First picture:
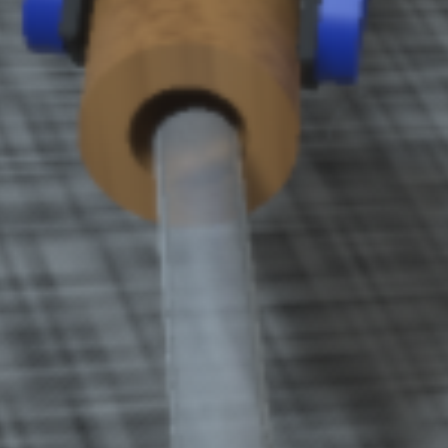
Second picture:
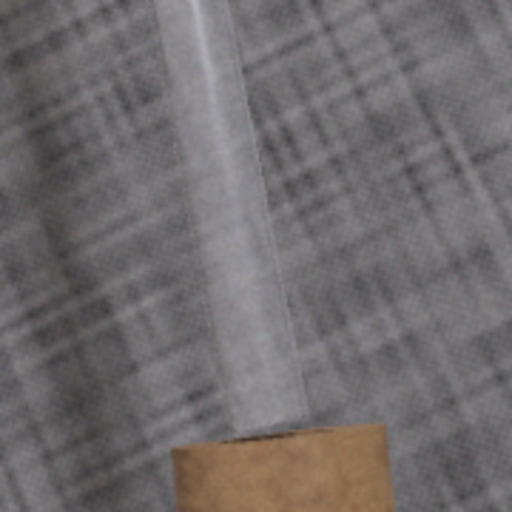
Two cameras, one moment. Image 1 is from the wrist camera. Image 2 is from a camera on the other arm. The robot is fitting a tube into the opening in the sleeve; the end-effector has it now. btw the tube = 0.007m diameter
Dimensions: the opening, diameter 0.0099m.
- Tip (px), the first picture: (196, 145)
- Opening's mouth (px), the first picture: (188, 137)
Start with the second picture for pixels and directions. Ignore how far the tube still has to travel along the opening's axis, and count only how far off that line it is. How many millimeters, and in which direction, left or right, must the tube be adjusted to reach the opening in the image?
1 mm, right
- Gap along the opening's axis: 1 mm
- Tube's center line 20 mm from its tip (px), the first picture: (209, 294)
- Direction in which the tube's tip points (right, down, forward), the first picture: [-0.07, -0.60, 0.80]
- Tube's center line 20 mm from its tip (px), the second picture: (224, 192)
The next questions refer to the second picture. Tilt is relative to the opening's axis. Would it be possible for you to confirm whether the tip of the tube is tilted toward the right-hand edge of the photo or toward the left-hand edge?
It is tilted toward the right-hand edge.
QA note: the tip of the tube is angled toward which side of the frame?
Right
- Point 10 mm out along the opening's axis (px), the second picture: (266, 316)
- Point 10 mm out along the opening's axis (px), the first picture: (182, 208)
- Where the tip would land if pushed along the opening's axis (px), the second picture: (270, 436)
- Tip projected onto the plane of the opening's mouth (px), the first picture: (196, 138)
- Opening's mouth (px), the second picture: (278, 435)
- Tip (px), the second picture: (268, 423)
